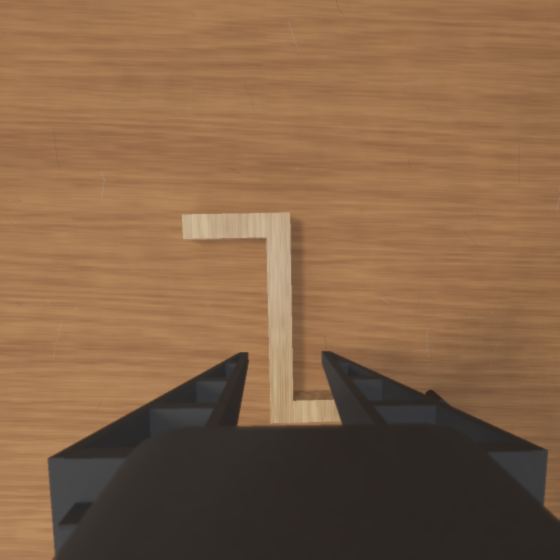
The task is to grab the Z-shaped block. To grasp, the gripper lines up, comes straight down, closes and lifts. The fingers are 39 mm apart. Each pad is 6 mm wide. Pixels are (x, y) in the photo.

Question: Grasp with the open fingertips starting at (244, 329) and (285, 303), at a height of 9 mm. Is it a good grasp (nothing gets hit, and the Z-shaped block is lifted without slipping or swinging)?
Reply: No.
